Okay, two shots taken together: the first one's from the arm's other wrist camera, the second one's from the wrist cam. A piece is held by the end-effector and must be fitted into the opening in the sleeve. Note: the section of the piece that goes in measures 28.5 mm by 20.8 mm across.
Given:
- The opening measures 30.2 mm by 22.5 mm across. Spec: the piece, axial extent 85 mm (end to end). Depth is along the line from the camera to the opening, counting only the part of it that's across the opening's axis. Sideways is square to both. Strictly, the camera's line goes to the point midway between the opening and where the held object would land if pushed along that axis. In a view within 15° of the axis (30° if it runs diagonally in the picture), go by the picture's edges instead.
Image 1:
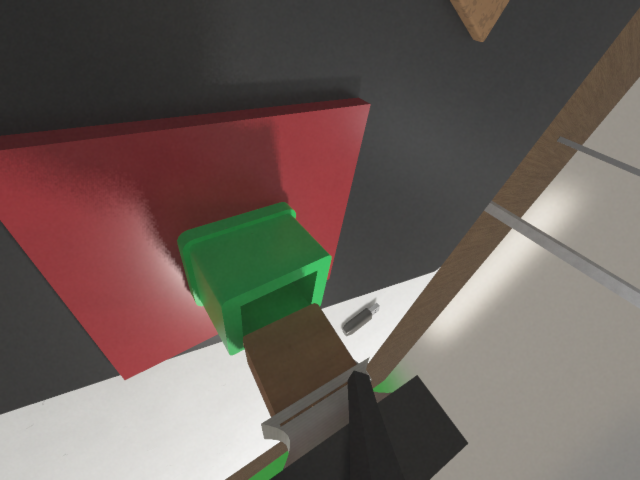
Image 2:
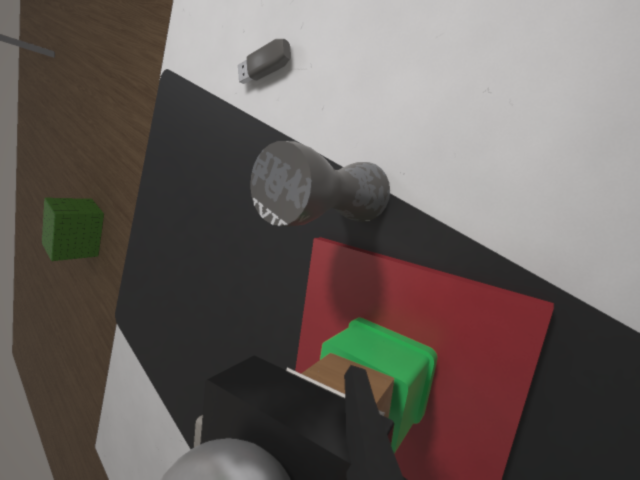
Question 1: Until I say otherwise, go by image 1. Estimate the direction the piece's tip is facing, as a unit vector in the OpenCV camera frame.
[-0.52, -0.68, 0.52]
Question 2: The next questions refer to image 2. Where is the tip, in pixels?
[358, 387]
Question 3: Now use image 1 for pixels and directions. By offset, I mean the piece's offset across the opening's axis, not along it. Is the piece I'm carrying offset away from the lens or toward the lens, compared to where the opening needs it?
It's offset away from the lens.
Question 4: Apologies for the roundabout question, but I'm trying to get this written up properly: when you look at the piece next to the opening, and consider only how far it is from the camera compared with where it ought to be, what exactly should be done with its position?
Move it closer to the camera
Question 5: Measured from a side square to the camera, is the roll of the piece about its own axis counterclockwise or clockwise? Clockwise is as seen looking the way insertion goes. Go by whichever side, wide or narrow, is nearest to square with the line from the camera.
Clockwise
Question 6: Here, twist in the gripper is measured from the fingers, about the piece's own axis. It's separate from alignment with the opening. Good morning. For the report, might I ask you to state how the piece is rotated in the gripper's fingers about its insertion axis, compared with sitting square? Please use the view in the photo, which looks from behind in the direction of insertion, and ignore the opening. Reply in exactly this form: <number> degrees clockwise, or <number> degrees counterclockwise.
25.2 degrees counterclockwise
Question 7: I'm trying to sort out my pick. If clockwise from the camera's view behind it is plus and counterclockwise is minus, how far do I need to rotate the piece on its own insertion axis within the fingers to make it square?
25.2°
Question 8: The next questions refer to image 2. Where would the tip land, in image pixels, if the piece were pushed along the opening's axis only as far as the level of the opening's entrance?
[364, 382]
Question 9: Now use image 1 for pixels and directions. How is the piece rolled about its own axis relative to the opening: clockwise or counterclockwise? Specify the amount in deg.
Counterclockwise, 4.1 deg
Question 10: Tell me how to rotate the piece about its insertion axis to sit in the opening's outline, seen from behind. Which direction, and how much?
Clockwise, 4.1 degrees
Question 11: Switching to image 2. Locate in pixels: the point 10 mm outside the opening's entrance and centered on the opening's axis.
[343, 407]
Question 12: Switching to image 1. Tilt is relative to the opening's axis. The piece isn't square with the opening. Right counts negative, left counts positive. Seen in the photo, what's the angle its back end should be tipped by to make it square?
-5.6°
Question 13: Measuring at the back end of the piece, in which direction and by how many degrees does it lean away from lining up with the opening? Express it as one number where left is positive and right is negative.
+5.6°
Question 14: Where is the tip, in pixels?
[280, 331]
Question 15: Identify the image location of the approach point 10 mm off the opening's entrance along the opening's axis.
[295, 326]
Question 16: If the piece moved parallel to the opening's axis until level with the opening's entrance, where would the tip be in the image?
[273, 321]
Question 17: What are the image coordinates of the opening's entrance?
[280, 306]
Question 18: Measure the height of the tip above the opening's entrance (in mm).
4.9 mm
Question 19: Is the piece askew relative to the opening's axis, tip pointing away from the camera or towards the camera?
Towards
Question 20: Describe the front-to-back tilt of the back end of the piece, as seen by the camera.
Leaning away from the camera
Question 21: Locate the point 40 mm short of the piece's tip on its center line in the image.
[339, 441]
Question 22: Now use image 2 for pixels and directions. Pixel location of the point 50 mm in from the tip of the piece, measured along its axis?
[283, 469]
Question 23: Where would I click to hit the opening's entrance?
[355, 395]
